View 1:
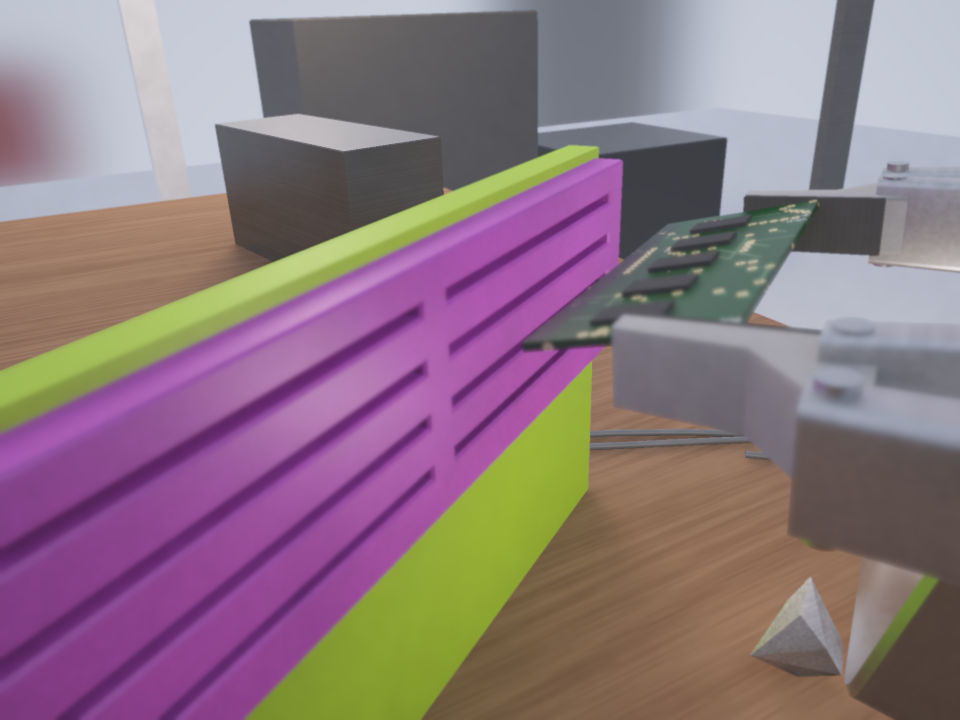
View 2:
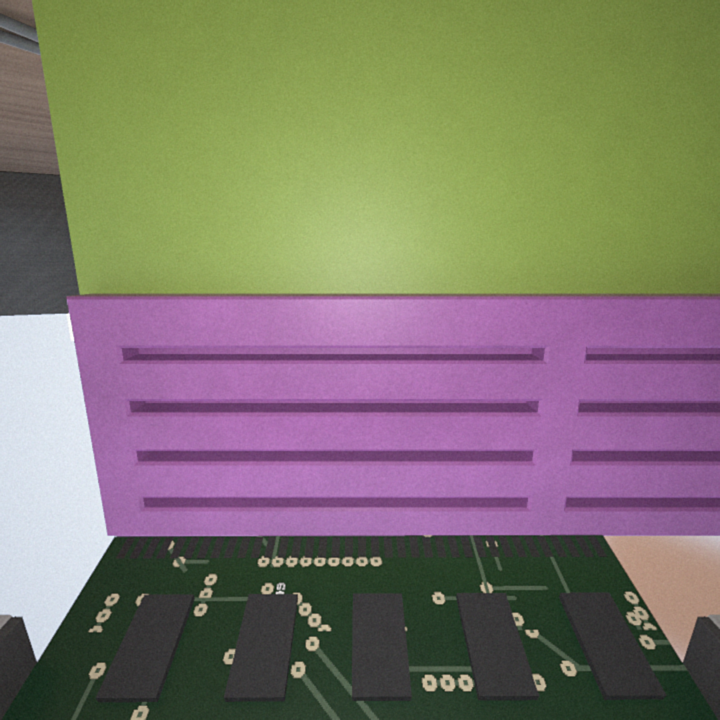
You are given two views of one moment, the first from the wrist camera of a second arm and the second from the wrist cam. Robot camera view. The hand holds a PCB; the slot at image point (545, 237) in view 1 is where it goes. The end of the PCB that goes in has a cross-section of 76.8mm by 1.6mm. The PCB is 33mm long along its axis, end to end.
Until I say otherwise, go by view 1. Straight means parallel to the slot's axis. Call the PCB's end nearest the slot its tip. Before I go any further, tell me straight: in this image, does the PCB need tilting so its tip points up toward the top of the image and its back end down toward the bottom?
Yes
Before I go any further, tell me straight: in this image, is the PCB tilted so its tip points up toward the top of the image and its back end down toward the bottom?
No
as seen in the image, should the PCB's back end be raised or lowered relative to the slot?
it should be lowered.
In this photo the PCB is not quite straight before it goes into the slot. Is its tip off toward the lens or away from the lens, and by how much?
Away from the lens, 5°
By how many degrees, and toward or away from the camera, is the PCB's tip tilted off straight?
5 degrees, away from the camera.
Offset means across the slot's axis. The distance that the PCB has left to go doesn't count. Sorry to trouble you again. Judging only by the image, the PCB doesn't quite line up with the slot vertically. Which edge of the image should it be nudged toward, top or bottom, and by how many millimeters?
Top, 6 mm
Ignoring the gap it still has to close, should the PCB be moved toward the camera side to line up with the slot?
No
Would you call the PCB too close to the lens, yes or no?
Yes
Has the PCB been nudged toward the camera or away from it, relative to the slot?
Toward it
